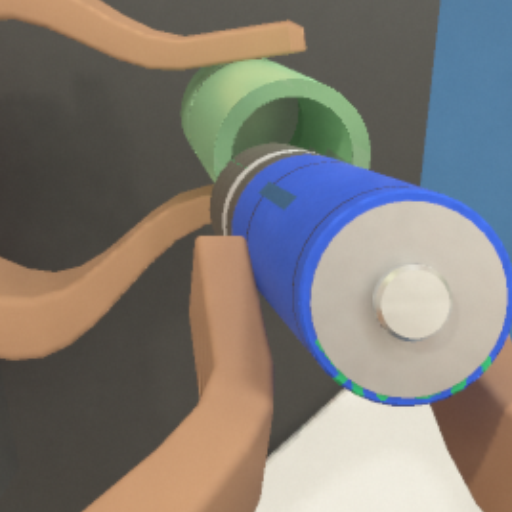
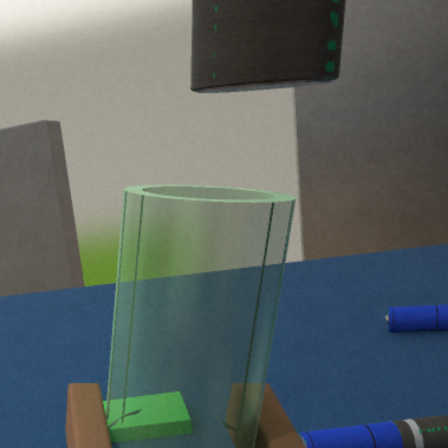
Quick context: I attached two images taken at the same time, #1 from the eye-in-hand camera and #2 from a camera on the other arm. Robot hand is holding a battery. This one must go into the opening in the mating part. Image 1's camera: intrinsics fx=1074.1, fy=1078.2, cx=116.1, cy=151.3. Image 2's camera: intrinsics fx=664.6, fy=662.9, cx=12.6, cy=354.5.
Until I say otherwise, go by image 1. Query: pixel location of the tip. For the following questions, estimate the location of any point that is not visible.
x=273, y=207
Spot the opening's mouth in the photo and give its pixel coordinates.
x=292, y=157
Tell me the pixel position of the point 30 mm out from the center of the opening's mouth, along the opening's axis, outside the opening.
x=354, y=210
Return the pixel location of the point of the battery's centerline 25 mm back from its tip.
x=323, y=241
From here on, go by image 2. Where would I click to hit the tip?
x=262, y=87
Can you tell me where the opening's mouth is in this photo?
x=207, y=192
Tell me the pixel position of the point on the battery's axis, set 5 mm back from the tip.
x=264, y=34
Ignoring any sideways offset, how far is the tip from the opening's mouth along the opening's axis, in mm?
11.1 mm
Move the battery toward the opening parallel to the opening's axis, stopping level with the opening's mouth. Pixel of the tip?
x=246, y=197
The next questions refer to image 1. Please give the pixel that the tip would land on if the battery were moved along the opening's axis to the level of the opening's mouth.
x=257, y=187
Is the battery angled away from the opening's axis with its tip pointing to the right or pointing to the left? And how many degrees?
0°
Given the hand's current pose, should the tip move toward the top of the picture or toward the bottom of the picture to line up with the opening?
Up
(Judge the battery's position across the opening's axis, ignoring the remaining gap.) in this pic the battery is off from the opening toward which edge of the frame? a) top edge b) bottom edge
b
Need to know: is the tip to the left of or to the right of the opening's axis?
Left
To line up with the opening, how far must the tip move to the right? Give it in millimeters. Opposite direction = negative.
4.2
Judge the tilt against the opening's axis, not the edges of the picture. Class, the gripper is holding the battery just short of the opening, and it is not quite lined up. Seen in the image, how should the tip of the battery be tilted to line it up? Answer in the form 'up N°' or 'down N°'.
up 5°
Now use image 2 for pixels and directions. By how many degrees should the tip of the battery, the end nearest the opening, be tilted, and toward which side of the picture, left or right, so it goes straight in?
5° to the left
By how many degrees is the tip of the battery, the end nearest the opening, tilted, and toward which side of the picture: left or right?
5° to the right
